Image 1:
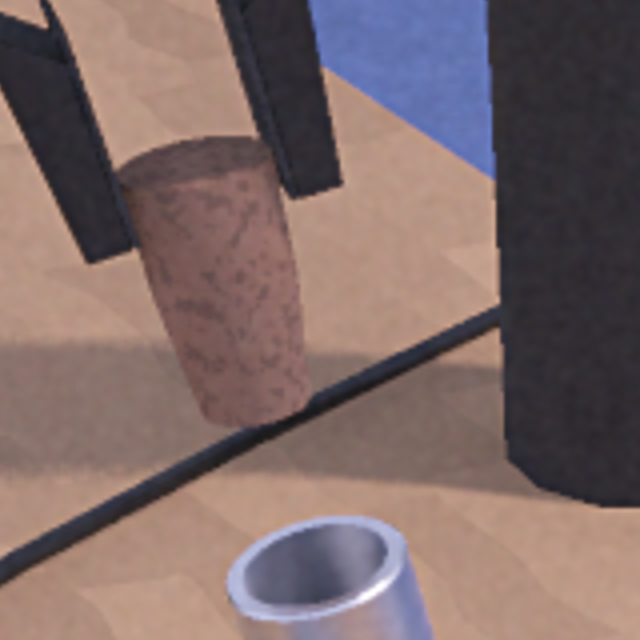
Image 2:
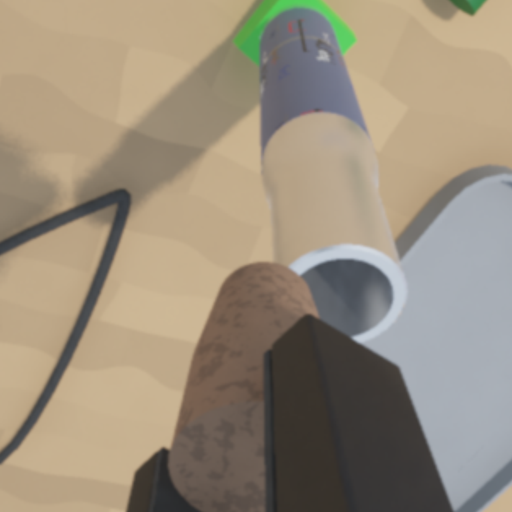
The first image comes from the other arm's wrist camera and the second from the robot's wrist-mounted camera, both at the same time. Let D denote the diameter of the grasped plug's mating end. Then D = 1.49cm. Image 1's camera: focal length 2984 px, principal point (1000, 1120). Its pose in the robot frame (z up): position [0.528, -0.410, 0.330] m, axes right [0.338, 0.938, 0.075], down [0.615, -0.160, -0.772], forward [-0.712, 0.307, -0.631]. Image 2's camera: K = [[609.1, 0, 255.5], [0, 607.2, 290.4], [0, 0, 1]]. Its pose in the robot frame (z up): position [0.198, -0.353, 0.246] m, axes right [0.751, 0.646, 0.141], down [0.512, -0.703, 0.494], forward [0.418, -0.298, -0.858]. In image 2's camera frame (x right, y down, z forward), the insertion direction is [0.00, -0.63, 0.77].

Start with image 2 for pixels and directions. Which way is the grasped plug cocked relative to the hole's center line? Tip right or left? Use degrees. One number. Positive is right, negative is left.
1
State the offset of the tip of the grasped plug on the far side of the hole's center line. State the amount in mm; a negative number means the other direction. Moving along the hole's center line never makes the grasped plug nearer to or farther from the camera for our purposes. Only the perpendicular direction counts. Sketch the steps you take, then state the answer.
Image 2: tip at (264, 302), hole at (340, 300)
Image 1: tip at (256, 404), hole at (314, 564)
Let g be the gap along the axis, d the offset away from image 2's camera, and s the offset to the right in image 2
s ≈ -10.0 mm
In image 2 it looks -1.3 mm out along the axis: 0.65 g + 0.75 d + 0.06 s = -1.3
In image 1 it looks 17.4 mm out along the axis: 0.87 g - 0.38 d - 0.32 s = 17.4
Solving: g = 11.5 mm, d = -10.9 mm
=> -10.9
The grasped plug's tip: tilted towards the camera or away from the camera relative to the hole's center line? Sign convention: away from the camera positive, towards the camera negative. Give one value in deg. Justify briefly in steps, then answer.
If it were straight, the grasped plug would be seen about 40° from end-on
It's seen about 34° from end-on
Its back end leans 40 - 34 = 6° towards the camera, so its tip points away from the camera
=> 6
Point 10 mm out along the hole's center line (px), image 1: (287, 481)
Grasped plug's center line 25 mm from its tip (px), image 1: (196, 171)
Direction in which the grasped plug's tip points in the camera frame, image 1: [0.09, 0.80, 0.60]
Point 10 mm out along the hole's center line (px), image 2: (348, 349)
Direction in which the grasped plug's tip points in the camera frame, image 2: [0.03, -0.54, 0.84]
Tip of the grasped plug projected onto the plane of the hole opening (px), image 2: (263, 247)
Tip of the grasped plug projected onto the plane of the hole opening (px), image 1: (288, 499)
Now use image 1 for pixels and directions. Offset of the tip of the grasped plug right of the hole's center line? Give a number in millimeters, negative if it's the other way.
-0.5
